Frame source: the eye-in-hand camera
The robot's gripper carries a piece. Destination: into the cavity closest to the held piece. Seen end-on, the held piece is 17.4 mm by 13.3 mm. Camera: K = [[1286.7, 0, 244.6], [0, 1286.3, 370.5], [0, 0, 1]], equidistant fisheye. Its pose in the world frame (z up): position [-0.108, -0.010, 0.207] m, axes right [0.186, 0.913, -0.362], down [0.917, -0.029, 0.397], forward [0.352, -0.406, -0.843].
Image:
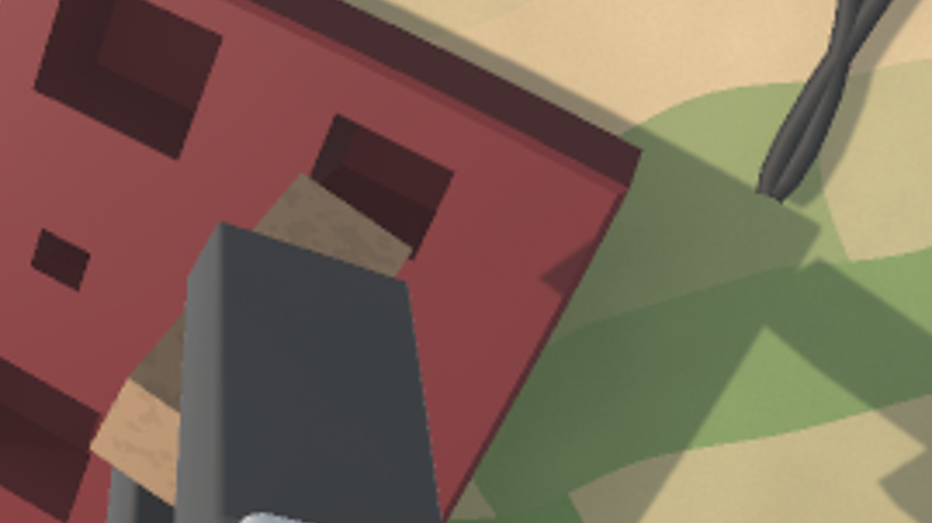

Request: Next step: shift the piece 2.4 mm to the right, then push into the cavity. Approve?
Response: No. That move goes the wrong way. Swing the piece's tail end 4.0° to the right and 12.3° toward the top of the picture, pivoting on its tip. Roll it 9.7° anticlockwise, as seen from its tail end. Move the piece 2.4 mm to the left. Then push it straight in.

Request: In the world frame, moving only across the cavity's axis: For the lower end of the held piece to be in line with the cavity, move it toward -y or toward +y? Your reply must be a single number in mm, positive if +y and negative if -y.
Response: -2.4

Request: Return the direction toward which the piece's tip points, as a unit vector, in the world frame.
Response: [-0.20, 0.11, -0.97]

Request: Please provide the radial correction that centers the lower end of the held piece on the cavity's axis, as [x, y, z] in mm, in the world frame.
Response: [-0.2, -2.4, 0.0]

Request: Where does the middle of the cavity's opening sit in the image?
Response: (375, 187)

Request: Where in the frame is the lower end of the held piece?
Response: (334, 244)

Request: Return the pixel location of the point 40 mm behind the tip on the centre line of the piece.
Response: (200, 426)

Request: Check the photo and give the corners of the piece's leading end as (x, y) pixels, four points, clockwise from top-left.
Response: (301, 172), (412, 249), (366, 313), (260, 240)

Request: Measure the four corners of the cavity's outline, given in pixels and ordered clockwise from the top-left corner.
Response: (335, 112), (455, 172), (413, 260), (298, 201)

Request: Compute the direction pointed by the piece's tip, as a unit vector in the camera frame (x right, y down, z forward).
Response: [0.42, -0.57, 0.71]

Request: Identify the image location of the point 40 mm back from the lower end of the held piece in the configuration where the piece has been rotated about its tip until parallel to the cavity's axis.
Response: (219, 363)

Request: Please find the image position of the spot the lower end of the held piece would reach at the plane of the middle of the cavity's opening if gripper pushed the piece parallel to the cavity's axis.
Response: (390, 187)
